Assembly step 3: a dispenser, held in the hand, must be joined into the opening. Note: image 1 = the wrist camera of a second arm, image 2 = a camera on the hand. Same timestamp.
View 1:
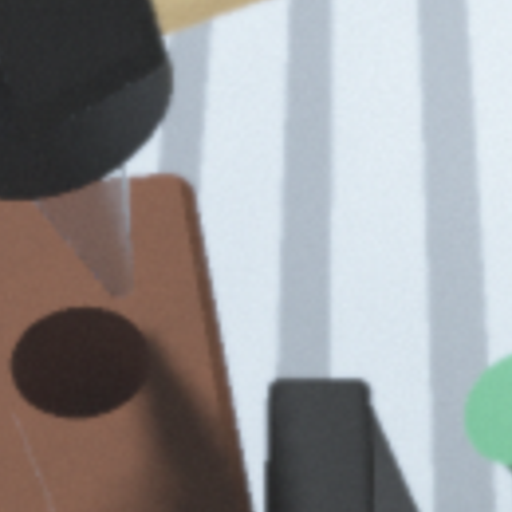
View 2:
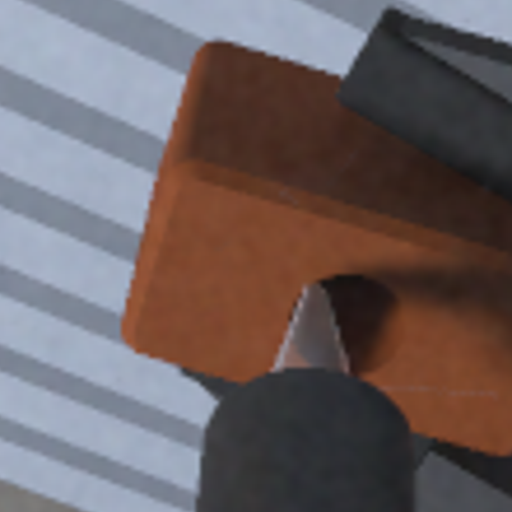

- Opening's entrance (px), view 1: (80, 361)
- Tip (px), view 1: (121, 287)
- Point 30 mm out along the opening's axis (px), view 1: (37, 49)
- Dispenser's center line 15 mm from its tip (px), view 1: (68, 155)
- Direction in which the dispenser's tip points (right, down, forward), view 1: [0.13, 0.60, 0.79]
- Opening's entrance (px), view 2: (347, 326)
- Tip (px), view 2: (315, 292)
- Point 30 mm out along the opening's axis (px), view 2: (348, 511)
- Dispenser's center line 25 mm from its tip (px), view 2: (307, 489)
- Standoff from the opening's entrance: 2.8 mm
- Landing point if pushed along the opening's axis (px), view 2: (315, 278)
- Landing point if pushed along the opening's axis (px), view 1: (123, 311)

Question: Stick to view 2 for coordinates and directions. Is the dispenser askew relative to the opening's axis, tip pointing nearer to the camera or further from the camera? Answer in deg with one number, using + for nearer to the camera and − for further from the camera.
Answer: 10.2

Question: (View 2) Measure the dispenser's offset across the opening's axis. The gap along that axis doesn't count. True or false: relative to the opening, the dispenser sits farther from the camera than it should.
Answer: False
